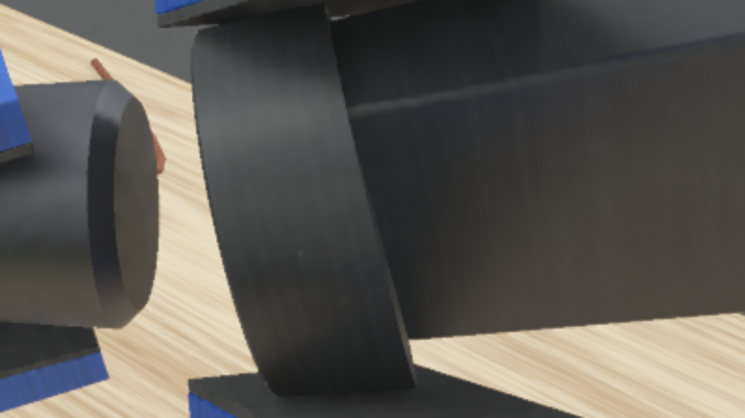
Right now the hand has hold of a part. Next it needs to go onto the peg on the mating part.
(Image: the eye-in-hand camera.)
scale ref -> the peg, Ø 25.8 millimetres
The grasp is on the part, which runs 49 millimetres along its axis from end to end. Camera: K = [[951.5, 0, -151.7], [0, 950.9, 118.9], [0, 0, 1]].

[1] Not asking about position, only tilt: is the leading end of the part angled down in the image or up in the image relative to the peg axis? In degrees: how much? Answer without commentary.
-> 10° down
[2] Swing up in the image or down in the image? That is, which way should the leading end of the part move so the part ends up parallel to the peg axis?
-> up
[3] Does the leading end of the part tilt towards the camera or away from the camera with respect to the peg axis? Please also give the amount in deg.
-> 1° away
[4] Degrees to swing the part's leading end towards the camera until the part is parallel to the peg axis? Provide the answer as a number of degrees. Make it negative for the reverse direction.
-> +1
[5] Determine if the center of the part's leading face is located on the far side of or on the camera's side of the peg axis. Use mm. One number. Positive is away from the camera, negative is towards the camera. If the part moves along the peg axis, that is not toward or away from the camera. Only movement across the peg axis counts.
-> -5.5
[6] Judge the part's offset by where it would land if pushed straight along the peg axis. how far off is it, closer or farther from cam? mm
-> closer, 5.5 mm
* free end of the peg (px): (138, 202)
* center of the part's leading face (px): (240, 207)
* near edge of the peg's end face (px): (114, 202)
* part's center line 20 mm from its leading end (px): (495, 167)
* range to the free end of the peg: 10.3 cm
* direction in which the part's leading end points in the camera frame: [-0.85, 0.21, 0.48]
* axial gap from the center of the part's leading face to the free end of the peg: 10.4 mm
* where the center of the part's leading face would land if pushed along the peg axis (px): (127, 206)
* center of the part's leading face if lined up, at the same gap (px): (247, 203)
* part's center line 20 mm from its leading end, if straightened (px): (500, 208)
